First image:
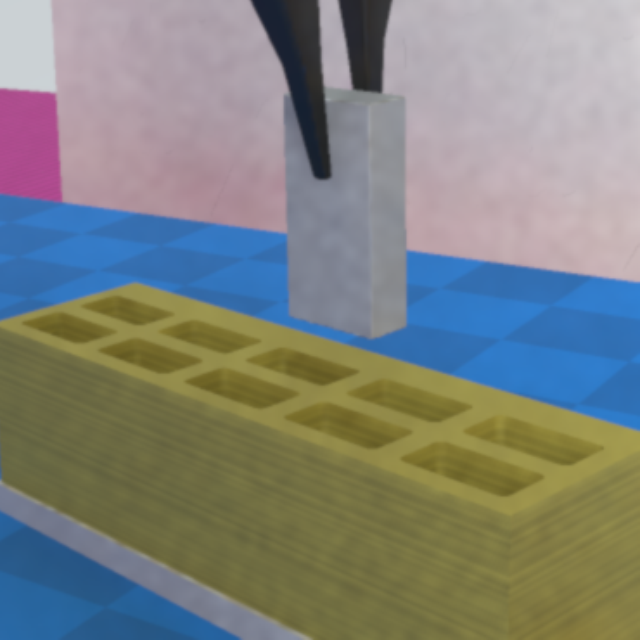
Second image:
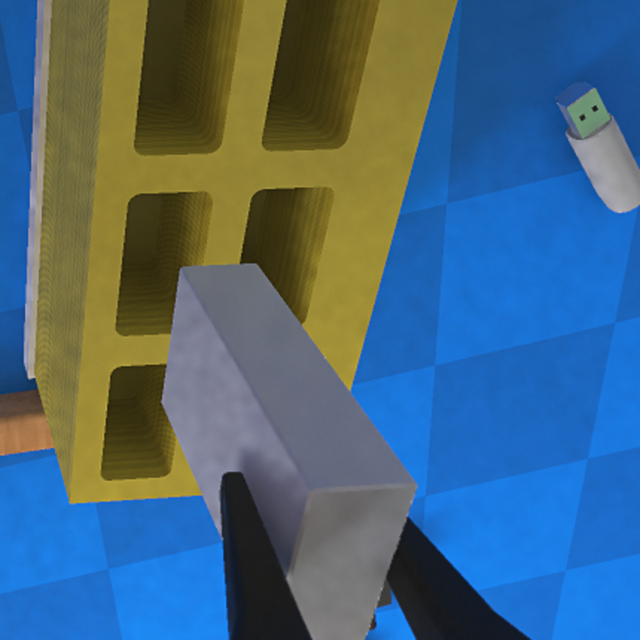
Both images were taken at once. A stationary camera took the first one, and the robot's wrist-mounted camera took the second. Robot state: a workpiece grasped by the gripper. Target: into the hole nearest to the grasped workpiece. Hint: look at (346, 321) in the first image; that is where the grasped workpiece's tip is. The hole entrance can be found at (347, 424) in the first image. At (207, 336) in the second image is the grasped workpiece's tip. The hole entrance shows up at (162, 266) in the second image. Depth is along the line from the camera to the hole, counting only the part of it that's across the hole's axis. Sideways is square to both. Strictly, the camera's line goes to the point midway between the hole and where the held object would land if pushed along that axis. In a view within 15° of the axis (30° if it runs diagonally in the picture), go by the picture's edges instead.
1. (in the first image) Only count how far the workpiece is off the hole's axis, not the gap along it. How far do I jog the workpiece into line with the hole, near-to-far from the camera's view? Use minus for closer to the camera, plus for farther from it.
-1.0 mm
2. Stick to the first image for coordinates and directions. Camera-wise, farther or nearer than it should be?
Farther
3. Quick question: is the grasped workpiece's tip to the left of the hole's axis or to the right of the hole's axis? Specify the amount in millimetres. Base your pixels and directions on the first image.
Right, 0.1 mm
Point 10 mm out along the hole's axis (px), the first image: (347, 390)
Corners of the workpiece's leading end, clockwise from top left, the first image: (290, 316), (323, 305), (405, 327), (371, 339)
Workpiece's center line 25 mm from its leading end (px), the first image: (345, 232)
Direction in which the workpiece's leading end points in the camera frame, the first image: [0.06, 0.97, 0.25]
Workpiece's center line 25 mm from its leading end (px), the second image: (250, 413)
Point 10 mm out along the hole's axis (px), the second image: (175, 289)
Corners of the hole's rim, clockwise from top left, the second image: (128, 194), (214, 190), (192, 332), (114, 336)
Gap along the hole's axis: 29.3 mm
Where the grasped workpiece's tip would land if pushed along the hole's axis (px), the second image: (166, 264)
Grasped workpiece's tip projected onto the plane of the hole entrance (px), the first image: (347, 423)
